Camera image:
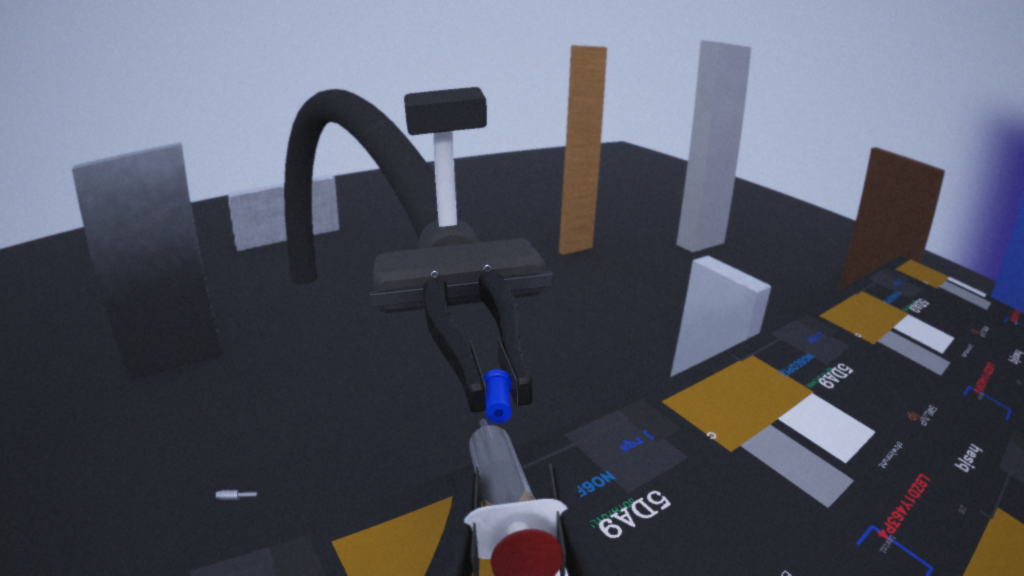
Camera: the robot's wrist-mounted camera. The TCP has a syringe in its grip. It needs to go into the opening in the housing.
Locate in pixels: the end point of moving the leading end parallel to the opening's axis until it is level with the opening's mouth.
(482, 418)
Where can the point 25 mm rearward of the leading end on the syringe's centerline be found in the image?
(490, 446)
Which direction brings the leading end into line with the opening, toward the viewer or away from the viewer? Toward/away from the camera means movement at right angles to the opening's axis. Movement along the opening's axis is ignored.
toward
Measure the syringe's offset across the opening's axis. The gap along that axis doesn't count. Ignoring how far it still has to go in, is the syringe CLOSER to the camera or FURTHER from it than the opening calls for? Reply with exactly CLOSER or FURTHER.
FURTHER
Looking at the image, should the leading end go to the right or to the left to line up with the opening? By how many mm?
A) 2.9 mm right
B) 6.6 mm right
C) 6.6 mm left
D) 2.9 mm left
B
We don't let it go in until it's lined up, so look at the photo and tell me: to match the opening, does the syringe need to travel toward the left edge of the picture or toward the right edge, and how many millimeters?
Toward the right edge, 6.6 mm
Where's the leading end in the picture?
(482, 422)
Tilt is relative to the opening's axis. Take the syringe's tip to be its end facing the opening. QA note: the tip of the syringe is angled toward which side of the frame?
Left
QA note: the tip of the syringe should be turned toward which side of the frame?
Right
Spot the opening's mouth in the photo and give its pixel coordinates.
(498, 413)
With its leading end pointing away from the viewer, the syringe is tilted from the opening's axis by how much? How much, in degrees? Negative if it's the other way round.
14
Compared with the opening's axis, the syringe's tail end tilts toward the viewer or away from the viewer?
toward
